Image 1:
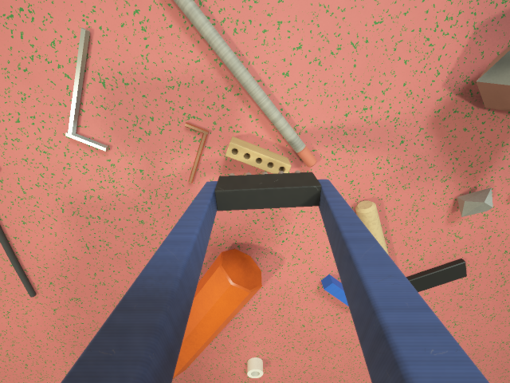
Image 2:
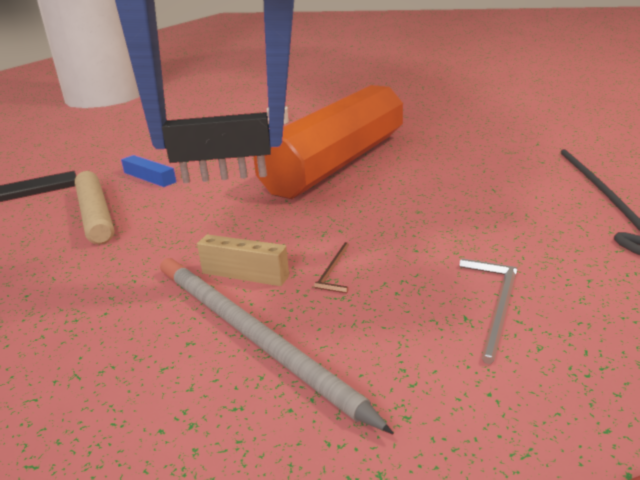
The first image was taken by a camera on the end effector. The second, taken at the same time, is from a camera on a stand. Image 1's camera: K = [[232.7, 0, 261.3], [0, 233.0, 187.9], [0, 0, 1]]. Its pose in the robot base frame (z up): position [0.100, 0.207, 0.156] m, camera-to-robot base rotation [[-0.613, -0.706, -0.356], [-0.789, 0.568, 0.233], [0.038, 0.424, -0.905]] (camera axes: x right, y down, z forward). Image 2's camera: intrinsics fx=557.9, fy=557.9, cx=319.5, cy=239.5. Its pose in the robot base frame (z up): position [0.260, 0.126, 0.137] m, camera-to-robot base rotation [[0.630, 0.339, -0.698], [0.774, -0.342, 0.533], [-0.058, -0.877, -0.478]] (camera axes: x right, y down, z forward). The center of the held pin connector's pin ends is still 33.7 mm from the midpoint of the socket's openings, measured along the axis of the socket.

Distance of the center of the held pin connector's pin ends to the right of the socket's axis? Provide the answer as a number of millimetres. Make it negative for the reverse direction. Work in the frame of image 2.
-2.7
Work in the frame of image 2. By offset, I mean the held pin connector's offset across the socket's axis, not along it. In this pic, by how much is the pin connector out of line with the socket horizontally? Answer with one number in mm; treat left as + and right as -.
+2.7 mm
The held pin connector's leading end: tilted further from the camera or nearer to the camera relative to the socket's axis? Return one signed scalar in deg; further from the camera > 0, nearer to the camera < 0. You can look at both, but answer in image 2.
0
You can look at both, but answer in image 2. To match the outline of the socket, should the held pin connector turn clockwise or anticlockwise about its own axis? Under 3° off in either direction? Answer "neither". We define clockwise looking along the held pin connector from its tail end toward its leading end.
clockwise
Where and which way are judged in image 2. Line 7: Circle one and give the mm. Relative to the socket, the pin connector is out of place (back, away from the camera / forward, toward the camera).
Forward, toward the camera, 3.8 mm
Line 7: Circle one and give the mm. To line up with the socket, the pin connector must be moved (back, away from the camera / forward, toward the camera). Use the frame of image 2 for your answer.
Back, away from the camera, 3.8 mm
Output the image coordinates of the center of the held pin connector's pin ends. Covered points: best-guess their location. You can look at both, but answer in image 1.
(264, 174)
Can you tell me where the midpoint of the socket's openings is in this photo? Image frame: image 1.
(259, 161)
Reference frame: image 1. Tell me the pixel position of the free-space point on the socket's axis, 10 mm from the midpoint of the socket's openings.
(259, 166)
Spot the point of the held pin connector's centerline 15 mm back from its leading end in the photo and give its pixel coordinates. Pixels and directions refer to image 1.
(266, 187)
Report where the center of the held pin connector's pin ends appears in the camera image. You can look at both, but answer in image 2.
(225, 178)
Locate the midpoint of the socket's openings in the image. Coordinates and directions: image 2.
(240, 244)
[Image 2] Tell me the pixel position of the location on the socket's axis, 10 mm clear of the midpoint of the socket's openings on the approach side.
(238, 224)
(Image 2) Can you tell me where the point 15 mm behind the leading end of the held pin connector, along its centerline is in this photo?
(219, 144)
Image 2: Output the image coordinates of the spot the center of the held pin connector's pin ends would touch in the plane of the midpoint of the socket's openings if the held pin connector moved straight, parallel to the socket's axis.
(235, 248)
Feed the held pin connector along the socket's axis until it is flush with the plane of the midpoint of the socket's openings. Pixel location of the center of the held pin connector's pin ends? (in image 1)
(262, 154)
